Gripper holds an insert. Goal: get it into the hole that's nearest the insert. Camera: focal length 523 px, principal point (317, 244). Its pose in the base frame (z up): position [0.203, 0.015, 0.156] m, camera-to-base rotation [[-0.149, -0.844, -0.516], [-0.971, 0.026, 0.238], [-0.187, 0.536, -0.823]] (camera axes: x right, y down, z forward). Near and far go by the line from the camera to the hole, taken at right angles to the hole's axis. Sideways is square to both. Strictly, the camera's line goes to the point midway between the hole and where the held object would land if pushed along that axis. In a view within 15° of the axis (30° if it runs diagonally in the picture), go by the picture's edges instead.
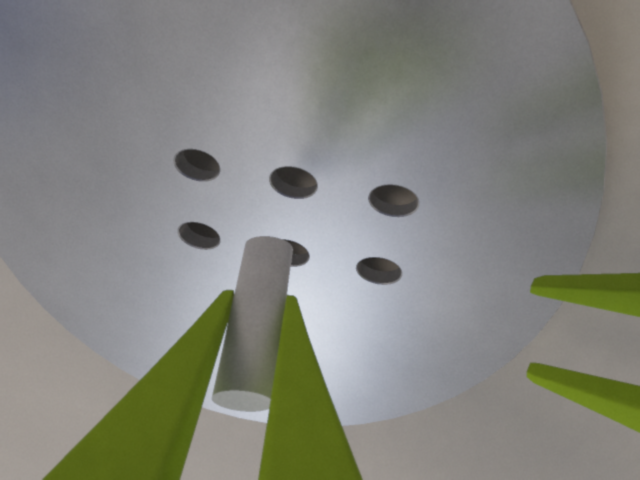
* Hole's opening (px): (293, 182)
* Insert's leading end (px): (268, 247)
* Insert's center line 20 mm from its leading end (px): (258, 306)
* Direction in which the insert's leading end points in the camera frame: [0.05, -0.69, 0.72]
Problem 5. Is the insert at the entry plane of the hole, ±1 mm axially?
No
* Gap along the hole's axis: 28.2 mm
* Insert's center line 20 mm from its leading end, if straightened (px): (246, 294)
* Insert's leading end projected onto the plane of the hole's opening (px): (293, 197)
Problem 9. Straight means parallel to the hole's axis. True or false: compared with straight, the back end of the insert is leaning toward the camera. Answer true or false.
false
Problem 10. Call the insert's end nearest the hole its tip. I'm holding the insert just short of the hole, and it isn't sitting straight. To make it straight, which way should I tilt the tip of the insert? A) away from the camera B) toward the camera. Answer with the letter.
A
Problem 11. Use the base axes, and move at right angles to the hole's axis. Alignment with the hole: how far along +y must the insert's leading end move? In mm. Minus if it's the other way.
-1.0
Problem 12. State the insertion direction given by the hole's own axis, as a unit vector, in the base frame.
[0.00, 0.00, -1.00]
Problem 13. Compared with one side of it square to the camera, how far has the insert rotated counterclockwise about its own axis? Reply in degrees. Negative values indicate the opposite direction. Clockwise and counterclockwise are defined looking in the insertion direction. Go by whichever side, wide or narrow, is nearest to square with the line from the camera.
+6
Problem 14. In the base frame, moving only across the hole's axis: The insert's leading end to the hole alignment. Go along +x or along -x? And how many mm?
5.0 mm +x
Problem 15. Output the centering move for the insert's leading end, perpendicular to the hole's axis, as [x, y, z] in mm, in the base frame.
[5.0, -1.0, 0.0]
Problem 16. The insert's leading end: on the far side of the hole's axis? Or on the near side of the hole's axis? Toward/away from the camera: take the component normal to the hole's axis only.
Far side
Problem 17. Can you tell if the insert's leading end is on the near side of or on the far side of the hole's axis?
Far side
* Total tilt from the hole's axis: 13°
